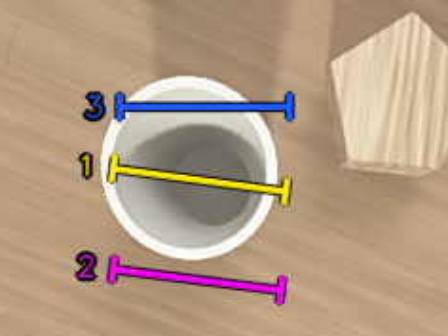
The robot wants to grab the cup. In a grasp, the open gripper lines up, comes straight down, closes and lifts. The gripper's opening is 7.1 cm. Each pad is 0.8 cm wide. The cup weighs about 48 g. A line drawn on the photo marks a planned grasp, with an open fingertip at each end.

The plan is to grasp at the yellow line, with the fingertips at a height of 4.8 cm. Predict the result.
It's held firmly, and lifts cleanly.
